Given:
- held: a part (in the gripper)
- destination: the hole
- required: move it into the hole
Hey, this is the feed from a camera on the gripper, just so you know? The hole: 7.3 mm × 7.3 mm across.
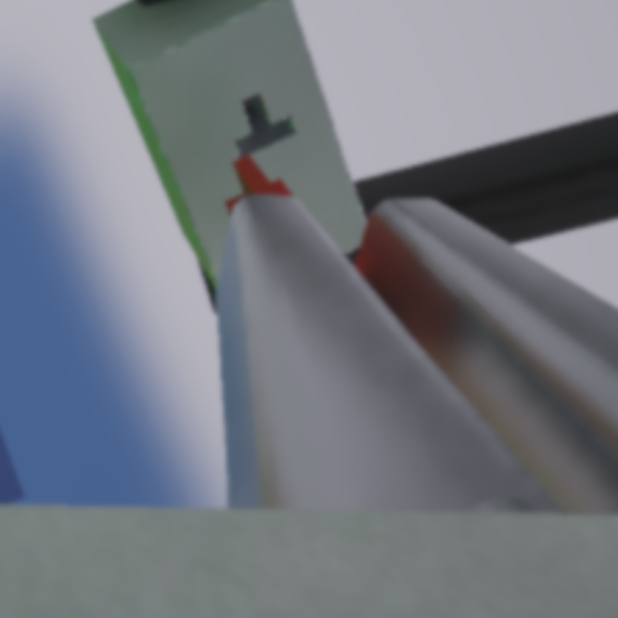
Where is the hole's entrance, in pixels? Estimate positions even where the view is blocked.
(259, 122)
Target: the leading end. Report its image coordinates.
(248, 181)
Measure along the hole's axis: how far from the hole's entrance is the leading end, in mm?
7 mm
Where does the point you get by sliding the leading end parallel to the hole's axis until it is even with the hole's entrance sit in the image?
(231, 159)
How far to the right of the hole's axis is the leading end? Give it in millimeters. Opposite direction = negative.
-3
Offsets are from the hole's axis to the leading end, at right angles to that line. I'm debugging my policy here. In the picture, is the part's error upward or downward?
Downward
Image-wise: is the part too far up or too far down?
Too far down
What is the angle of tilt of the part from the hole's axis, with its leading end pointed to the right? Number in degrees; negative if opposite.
1.5
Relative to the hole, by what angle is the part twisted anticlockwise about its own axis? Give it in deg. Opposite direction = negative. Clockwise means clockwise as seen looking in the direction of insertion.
-1.0
